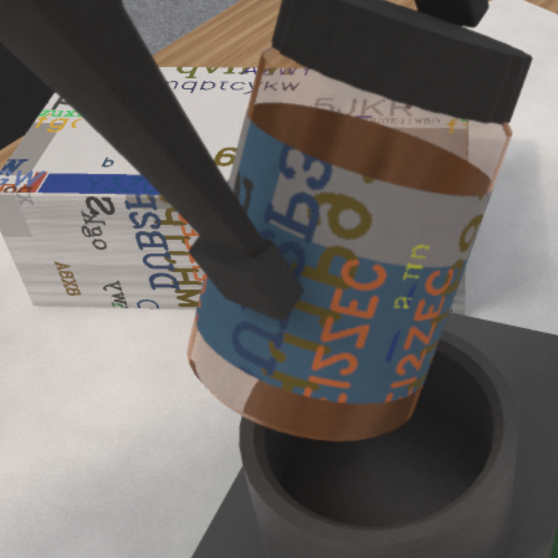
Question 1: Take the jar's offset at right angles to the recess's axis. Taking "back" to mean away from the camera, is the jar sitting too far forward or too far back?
too far back
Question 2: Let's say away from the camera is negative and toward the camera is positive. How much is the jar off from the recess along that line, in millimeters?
-4.5 mm
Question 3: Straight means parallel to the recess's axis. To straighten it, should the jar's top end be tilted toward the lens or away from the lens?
Toward the lens, 19 degrees.
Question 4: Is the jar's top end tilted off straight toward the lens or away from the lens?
Away from the lens, 19 degrees.
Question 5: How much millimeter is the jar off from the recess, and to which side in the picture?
14.9 mm to the left
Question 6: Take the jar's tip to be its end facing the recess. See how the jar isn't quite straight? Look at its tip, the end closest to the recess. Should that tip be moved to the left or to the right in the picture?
Right
